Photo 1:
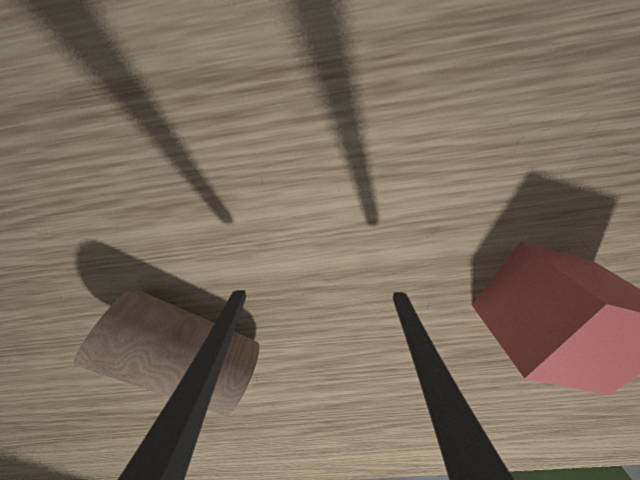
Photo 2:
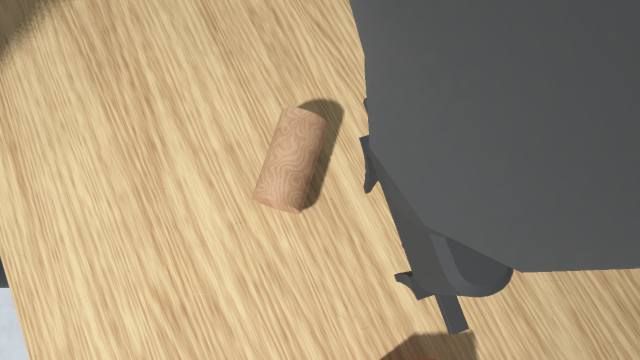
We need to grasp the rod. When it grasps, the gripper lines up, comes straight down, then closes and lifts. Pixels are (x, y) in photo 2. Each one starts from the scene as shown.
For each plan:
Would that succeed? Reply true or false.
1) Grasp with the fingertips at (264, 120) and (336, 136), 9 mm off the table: true
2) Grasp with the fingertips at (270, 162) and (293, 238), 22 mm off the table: false
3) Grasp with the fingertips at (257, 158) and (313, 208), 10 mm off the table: true
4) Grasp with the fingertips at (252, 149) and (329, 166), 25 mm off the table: true
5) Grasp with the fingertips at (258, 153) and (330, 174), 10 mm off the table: true
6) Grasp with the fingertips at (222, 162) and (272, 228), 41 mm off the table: false
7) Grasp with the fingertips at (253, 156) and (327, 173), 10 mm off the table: true
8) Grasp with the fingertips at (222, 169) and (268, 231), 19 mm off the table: false
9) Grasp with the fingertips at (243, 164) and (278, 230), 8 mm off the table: false
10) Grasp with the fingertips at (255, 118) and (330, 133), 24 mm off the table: true
